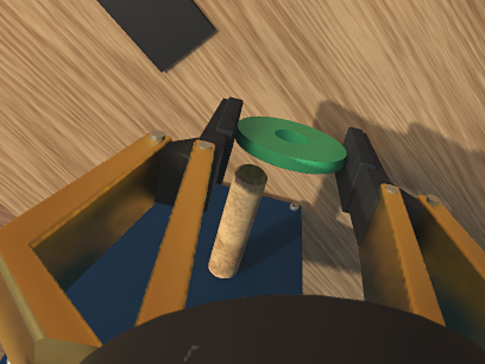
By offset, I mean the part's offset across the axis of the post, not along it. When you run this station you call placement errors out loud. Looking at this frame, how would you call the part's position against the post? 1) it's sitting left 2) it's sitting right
2

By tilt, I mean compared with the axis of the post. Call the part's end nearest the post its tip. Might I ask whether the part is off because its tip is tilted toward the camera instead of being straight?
Yes

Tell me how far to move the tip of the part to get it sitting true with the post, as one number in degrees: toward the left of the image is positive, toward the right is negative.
2°

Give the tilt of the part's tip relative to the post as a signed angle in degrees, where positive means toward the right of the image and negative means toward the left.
+2°

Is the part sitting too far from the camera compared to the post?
Yes

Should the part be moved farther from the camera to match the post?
No

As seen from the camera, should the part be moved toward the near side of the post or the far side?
near
